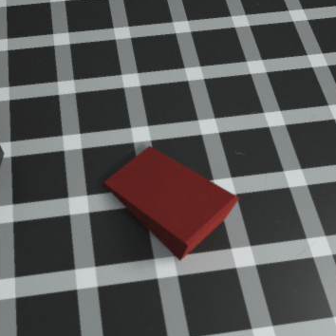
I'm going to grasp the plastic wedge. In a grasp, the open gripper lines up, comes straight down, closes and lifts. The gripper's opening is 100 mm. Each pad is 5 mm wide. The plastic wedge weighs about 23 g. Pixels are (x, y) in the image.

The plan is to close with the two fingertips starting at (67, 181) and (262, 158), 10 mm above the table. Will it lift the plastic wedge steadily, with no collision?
No
